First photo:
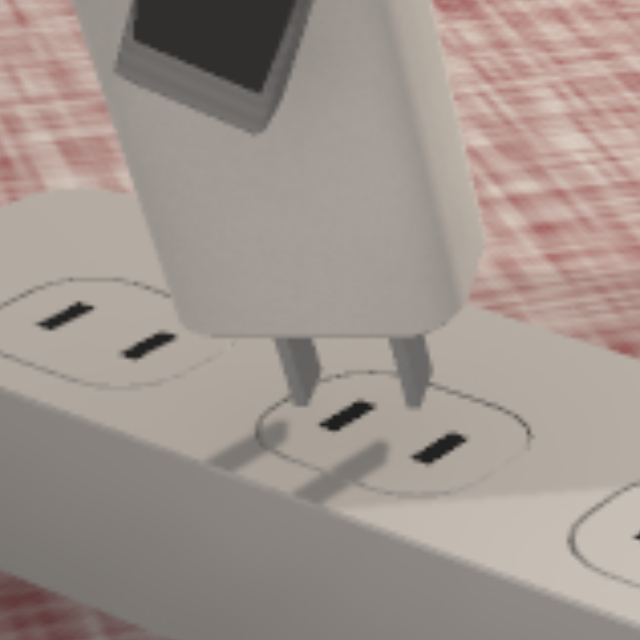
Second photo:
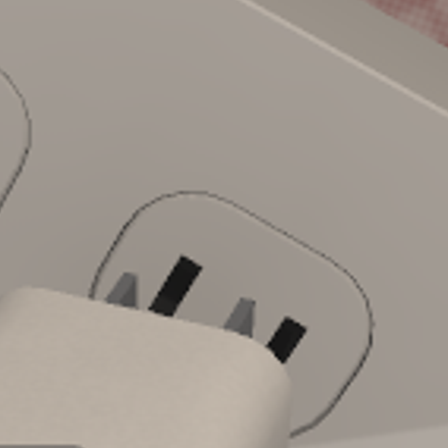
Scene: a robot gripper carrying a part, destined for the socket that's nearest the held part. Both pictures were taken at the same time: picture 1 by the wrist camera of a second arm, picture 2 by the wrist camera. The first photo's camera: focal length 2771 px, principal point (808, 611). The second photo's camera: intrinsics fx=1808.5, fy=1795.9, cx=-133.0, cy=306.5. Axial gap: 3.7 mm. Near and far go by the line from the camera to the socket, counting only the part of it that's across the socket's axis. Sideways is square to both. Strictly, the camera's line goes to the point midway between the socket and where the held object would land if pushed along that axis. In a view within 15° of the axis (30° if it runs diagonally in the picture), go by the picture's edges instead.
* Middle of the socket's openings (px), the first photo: (393, 431)
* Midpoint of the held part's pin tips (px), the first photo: (364, 391)
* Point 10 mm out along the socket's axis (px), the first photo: (390, 350)
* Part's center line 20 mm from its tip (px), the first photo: (324, 246)
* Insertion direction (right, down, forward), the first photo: [-0.05, 0.84, 0.53]
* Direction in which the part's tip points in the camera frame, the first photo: [0.10, 0.70, 0.70]
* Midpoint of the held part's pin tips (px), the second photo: (188, 308)
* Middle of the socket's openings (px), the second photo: (226, 318)
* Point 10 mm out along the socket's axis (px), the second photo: (209, 352)
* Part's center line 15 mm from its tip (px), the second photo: (138, 388)
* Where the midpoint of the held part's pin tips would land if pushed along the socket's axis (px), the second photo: (195, 297)
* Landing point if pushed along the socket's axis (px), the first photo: (365, 420)
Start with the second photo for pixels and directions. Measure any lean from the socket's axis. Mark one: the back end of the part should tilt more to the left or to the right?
right
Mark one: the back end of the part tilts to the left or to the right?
left
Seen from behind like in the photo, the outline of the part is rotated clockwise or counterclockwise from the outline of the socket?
counterclockwise
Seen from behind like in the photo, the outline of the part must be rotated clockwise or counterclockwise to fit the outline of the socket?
clockwise
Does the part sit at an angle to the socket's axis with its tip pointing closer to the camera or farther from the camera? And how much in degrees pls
15° closer
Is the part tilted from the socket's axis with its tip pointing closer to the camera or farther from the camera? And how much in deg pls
15° closer
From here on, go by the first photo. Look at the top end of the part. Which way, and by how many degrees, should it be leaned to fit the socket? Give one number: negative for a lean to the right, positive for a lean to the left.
-10°
